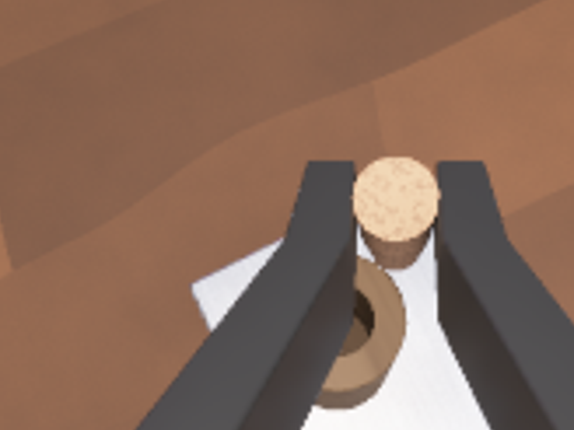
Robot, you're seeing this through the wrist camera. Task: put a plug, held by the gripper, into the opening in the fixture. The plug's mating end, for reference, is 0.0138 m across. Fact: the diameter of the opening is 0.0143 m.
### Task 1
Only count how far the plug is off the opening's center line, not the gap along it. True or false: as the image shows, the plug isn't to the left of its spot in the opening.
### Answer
True
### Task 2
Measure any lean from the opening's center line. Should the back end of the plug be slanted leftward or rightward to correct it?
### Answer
It should be slanted rightward.
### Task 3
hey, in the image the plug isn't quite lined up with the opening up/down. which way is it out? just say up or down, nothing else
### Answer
up
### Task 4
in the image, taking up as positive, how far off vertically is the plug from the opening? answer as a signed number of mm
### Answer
+14.7 mm
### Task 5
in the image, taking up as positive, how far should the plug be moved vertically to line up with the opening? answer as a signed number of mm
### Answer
-14.7 mm
